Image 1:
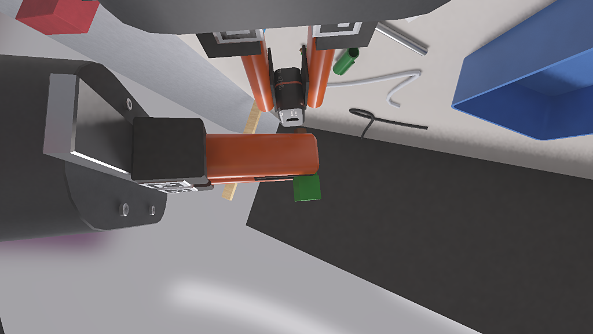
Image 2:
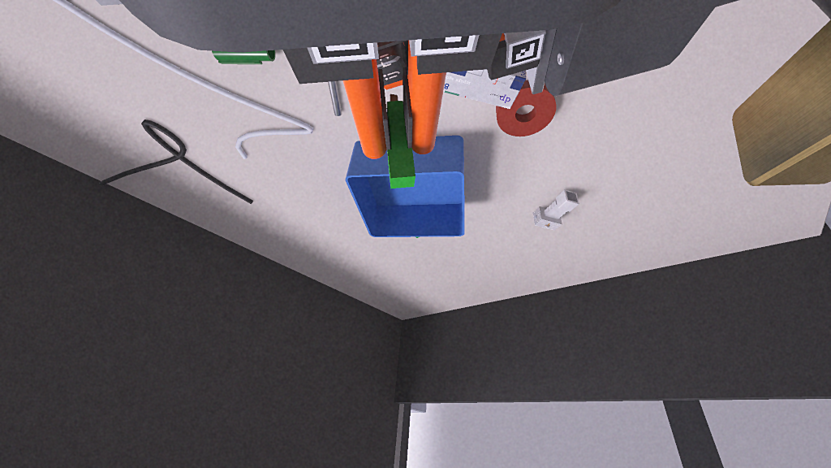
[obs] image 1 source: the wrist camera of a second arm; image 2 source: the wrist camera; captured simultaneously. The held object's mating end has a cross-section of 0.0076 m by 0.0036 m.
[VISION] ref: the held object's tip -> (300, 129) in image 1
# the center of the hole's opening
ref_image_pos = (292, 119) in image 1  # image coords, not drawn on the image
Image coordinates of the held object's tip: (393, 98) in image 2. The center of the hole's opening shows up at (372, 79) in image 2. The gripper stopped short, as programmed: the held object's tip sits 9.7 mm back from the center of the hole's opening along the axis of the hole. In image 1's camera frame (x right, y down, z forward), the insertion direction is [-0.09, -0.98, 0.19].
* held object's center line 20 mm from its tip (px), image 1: (304, 162)
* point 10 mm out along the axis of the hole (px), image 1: (293, 134)
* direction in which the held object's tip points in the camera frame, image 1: [-0.09, -0.98, 0.17]
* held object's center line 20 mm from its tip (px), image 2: (397, 138)
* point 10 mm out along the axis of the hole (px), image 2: (374, 98)
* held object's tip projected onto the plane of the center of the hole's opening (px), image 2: (391, 80)
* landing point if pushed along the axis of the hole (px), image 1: (299, 113)

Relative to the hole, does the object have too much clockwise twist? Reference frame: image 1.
Yes.

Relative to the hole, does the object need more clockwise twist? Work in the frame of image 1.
No.

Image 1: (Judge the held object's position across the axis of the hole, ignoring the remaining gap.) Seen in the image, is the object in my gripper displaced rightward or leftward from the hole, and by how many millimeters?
Rightward, 4.5 mm

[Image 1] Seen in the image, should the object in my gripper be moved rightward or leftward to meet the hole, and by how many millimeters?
Leftward, 4.5 mm

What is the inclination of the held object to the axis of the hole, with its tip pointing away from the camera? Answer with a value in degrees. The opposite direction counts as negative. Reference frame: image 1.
-1

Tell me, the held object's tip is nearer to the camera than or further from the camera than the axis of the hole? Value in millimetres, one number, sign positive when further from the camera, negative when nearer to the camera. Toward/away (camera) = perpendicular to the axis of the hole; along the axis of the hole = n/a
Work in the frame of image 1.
-7.9

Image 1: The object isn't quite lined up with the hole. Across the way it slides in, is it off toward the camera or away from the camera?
toward
